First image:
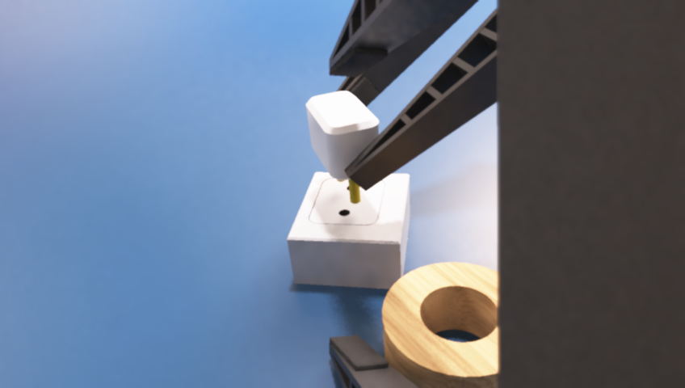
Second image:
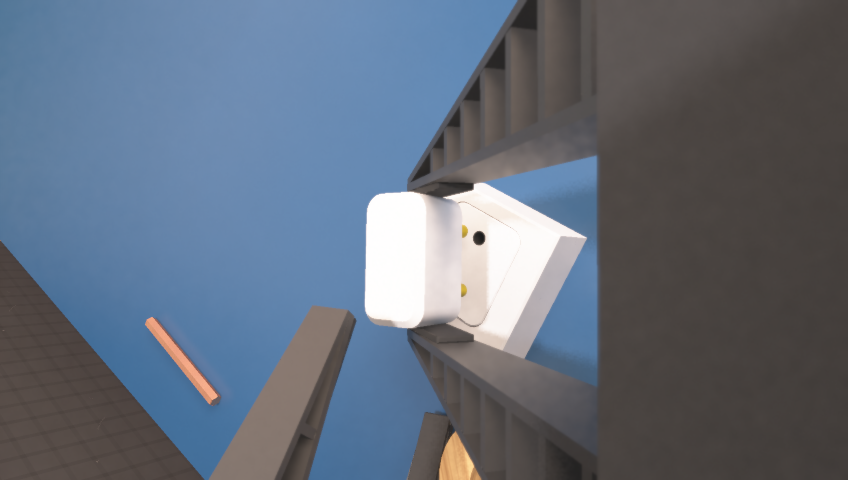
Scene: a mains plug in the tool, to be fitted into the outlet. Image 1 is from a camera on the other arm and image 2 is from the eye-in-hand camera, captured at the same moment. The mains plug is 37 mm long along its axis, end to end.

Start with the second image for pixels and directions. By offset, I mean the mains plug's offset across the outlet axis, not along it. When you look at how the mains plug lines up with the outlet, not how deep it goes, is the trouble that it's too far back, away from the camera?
No
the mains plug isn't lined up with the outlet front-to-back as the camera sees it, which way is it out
forward, toward the camera
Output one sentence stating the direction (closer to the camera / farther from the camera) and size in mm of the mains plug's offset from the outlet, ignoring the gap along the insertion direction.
The mains plug is 0.7 mm closer to the camera.
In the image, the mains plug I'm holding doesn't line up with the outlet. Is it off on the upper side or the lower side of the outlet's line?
upper
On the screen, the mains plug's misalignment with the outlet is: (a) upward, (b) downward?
(a) upward
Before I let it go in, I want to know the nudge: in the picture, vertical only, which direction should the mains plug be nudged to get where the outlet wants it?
Down
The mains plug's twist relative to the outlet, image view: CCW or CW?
CCW
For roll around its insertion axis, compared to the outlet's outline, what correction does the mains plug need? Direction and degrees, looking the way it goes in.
Clockwise 28°
